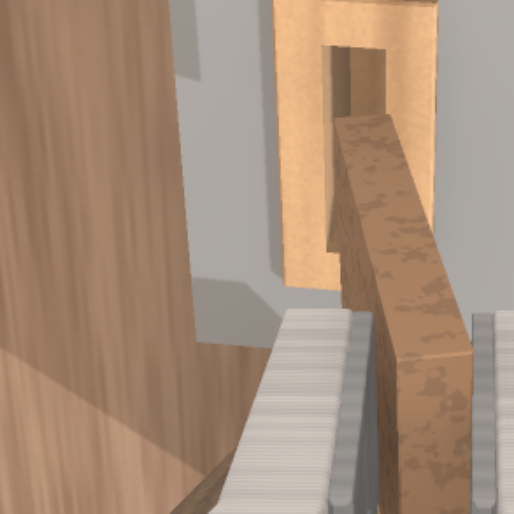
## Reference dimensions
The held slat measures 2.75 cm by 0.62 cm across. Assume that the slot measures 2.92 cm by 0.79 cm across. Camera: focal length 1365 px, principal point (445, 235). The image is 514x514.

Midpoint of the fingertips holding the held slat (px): (423, 401)
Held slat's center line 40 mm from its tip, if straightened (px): (290, 441)

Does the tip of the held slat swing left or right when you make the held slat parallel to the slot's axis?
Right

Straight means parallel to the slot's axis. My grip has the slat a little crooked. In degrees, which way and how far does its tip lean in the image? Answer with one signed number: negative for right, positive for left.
15°
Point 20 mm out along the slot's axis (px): (324, 232)

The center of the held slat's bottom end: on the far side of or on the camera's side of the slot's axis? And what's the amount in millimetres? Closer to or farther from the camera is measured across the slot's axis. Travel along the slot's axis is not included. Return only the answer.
Camera's side, 1 mm

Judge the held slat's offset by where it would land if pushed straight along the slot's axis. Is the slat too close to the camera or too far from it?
Too close
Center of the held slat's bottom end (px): (365, 225)
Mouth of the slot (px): (354, 155)

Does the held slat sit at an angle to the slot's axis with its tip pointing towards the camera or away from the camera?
Away

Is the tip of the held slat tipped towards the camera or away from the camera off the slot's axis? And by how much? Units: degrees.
Away, 7°
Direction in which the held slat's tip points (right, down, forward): [-0.17, -0.47, 0.86]
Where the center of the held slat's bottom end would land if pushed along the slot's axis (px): (389, 156)
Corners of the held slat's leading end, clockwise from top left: (333, 117), (390, 113), (394, 324), (342, 329)
